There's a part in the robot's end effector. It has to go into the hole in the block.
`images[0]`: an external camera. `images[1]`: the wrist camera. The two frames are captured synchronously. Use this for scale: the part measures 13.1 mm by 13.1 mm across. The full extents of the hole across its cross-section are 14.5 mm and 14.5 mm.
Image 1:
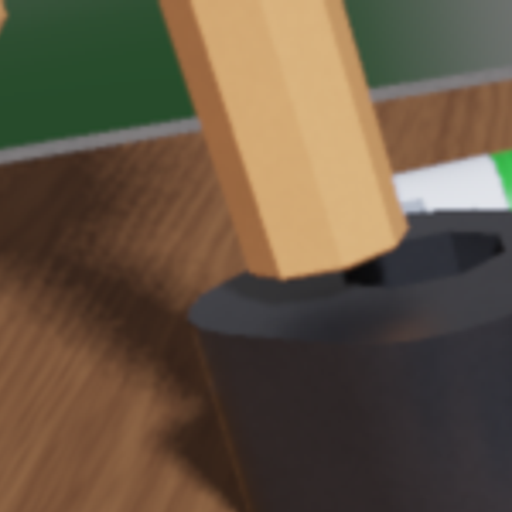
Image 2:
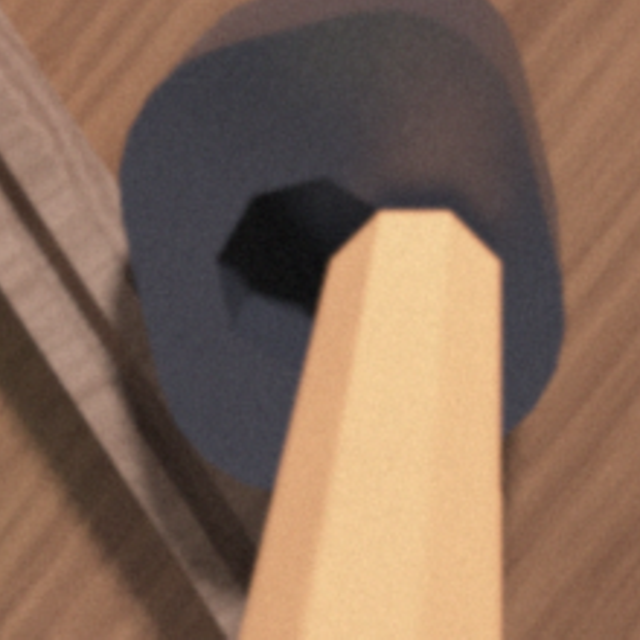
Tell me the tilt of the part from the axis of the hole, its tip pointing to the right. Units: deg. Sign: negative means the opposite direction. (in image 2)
-2
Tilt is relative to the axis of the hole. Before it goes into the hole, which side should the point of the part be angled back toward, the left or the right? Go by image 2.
It should be angled back toward the right.
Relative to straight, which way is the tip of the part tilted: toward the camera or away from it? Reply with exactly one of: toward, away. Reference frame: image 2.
toward
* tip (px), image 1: [330, 253]
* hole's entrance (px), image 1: [423, 258]
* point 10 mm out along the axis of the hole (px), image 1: [395, 147]
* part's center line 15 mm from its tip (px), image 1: [275, 78]
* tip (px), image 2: [415, 294]
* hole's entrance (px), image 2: [310, 274]
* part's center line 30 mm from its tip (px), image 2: [388, 526]
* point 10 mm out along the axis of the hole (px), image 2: [291, 326]
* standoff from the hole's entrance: 3.2 mm
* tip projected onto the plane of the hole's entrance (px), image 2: [417, 278]
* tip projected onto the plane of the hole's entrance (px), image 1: [340, 289]
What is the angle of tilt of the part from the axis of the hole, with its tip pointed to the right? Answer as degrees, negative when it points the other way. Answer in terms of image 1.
2
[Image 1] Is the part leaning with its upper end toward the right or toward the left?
Its upper end is leaning toward the left.
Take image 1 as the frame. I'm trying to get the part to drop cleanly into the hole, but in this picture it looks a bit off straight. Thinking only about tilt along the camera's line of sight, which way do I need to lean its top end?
Toward the camera
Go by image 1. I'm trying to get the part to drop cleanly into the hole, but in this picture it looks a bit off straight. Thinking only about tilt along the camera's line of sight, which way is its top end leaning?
Away from the camera
